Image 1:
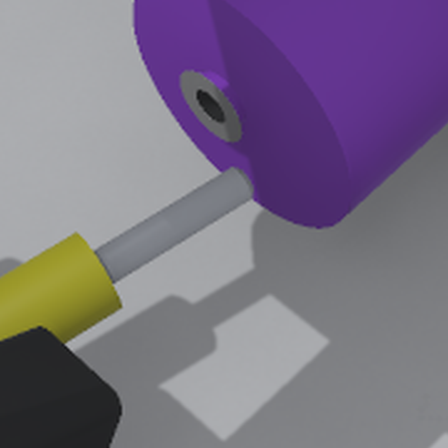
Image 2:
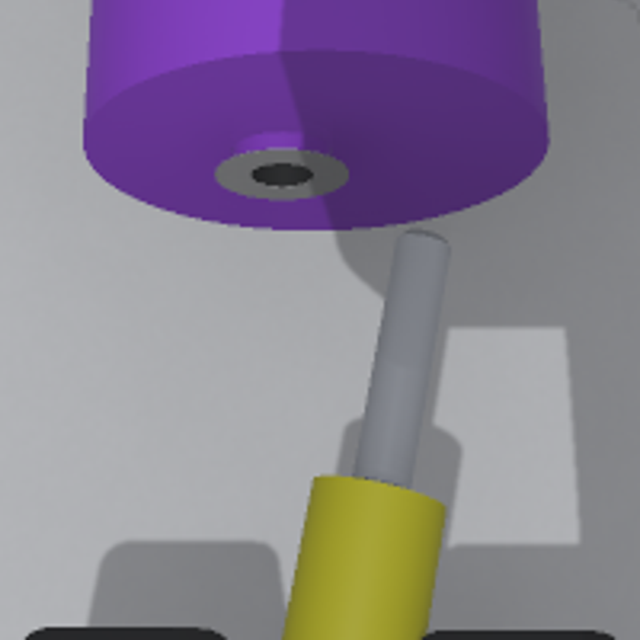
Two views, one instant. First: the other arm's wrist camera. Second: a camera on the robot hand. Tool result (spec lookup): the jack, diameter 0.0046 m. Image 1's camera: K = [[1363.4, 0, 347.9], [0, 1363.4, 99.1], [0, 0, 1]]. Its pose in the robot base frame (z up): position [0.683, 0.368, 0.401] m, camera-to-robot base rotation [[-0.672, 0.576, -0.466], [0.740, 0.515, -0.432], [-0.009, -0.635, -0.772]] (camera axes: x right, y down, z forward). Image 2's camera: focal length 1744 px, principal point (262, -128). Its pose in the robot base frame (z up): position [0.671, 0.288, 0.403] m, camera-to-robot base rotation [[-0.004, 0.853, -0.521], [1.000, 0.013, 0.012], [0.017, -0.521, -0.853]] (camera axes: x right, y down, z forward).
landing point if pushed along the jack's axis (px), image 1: (276, 154)
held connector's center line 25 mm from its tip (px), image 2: (359, 605)
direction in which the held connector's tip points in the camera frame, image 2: [0.21, -0.86, 0.47]
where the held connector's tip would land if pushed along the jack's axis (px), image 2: (422, 175)
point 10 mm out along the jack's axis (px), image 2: (282, 310)
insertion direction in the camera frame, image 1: [0.67, -0.58, 0.47]
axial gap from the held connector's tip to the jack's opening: 4.6 mm
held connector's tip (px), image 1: (246, 180)
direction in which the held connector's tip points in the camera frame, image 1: [0.81, -0.49, 0.32]
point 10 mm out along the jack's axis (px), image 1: (144, 160)
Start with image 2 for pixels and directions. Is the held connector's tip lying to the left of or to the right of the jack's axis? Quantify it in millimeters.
right, 10.2 mm
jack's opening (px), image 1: (210, 106)
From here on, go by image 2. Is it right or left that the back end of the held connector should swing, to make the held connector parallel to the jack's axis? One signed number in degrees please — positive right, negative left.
12
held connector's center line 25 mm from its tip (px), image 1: (38, 307)
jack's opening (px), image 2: (282, 174)
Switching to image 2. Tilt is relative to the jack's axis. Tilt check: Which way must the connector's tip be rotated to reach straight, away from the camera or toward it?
The tip must be rotated 2° away from the camera.
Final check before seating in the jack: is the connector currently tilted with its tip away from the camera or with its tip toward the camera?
It is tilted with its tip 2° toward the camera.
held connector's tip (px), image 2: (425, 236)
